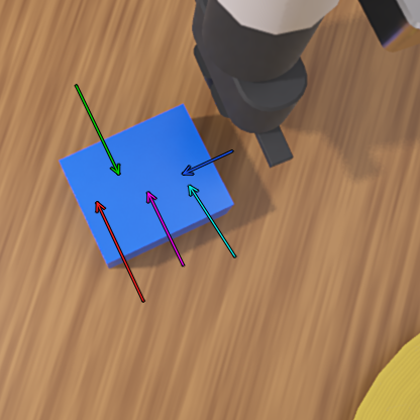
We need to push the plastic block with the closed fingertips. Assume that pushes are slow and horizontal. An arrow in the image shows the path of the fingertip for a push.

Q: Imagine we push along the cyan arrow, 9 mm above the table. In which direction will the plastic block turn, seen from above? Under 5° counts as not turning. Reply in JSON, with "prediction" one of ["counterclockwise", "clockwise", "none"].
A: {"prediction": "counterclockwise"}
